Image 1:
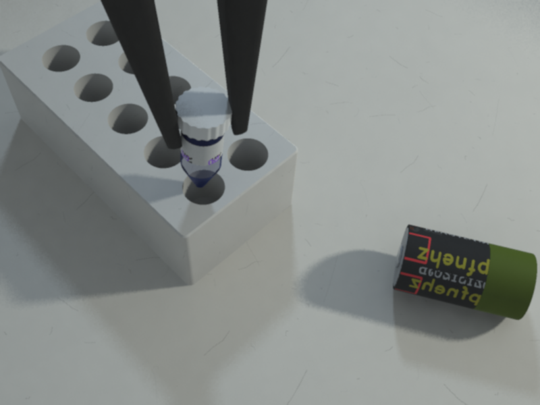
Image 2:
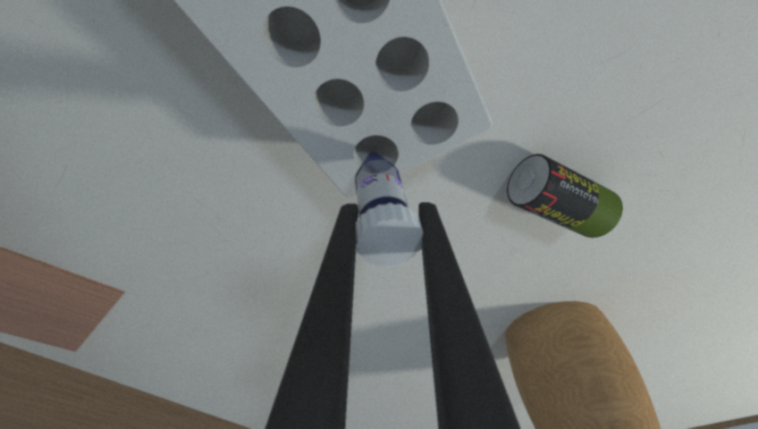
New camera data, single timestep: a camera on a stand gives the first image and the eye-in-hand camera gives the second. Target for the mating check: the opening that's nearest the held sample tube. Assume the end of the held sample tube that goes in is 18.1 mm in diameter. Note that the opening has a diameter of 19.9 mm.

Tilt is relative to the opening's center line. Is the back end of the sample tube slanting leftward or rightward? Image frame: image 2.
It slants rightward.
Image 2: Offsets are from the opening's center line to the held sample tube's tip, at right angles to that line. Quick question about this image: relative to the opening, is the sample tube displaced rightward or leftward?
It's displaced leftward.
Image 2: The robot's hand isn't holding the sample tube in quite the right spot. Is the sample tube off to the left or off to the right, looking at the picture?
It's off to the left.
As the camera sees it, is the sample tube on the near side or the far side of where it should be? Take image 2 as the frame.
the near side
